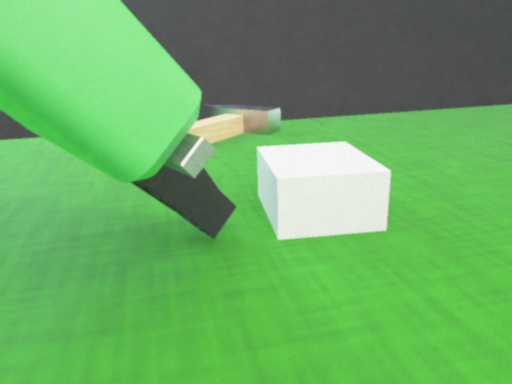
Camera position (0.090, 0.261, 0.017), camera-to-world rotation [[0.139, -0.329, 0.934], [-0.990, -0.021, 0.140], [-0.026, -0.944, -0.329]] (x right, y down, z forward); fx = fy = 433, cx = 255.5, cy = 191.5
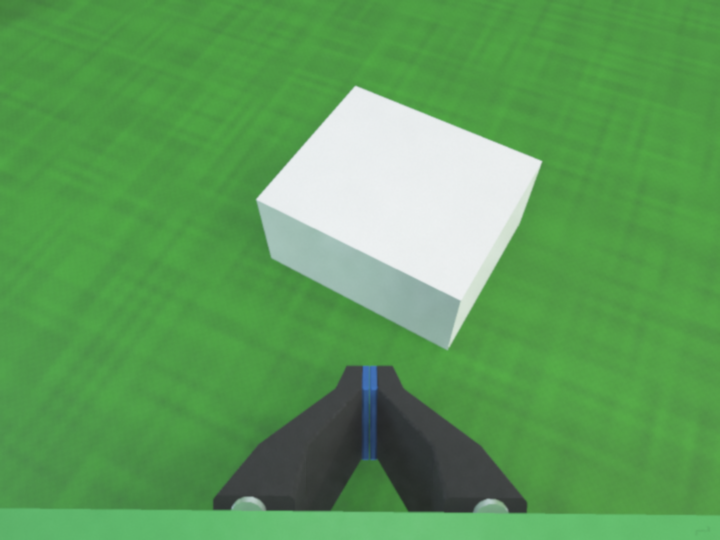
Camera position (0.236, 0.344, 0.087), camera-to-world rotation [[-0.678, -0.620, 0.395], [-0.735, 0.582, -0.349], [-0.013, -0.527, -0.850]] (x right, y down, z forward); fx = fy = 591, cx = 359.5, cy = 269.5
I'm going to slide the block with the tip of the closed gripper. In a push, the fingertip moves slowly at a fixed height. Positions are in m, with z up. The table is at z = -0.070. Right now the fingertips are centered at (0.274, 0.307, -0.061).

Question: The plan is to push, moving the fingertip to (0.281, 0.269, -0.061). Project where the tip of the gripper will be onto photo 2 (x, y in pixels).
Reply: (448, 294)

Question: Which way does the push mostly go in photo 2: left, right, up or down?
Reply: up

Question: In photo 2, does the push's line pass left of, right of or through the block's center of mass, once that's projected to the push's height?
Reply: Right of it

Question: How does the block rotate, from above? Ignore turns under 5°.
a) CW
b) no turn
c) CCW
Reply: c

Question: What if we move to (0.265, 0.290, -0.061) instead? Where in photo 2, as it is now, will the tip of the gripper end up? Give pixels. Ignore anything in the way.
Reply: (439, 380)
